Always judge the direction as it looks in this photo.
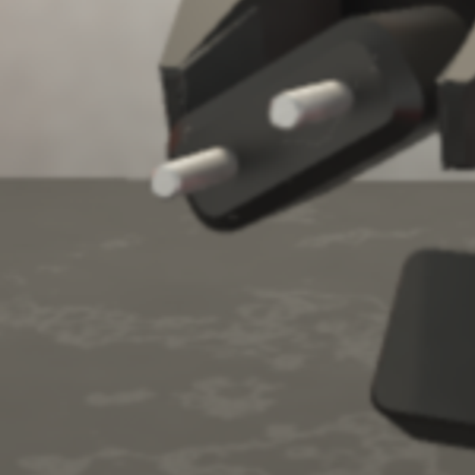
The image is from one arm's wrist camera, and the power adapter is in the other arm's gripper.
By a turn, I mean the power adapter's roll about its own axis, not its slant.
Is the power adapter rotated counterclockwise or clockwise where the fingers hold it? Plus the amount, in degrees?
counterclockwise, 31 degrees

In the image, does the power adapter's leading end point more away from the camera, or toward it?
toward

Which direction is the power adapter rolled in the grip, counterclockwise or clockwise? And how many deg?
counterclockwise, 31 degrees
